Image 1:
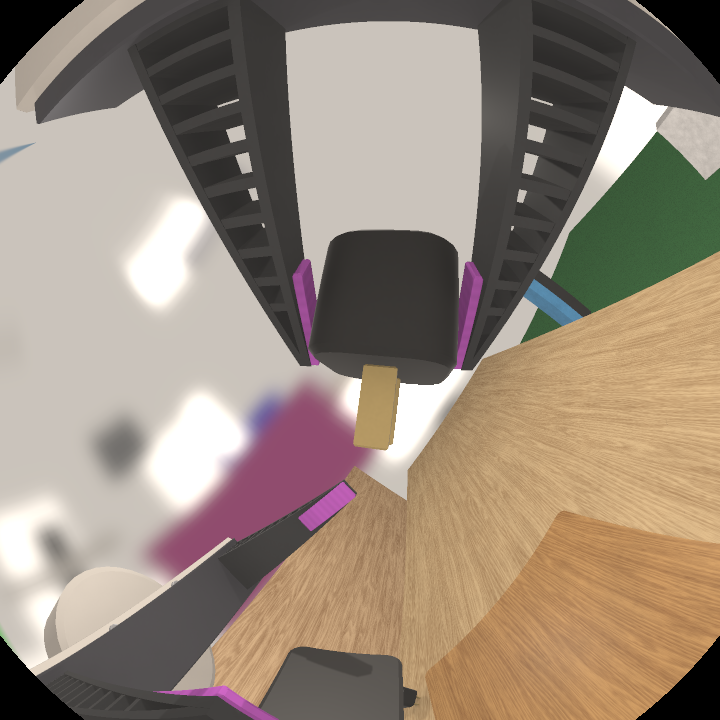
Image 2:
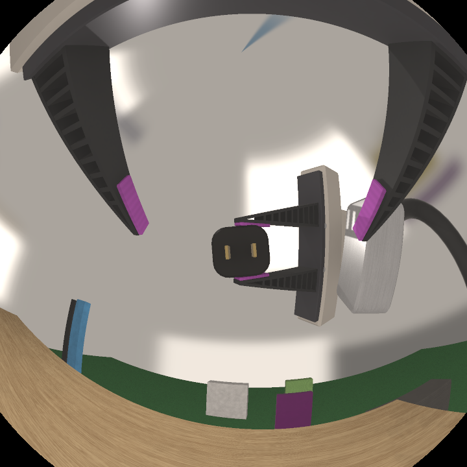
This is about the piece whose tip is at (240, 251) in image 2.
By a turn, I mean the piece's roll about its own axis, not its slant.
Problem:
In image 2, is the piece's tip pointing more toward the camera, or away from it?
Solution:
toward

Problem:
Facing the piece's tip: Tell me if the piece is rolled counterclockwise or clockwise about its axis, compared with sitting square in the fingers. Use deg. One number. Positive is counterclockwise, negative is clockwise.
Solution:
+6

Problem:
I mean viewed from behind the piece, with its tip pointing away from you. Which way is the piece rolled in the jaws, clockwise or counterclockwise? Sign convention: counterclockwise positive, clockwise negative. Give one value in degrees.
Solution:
-6
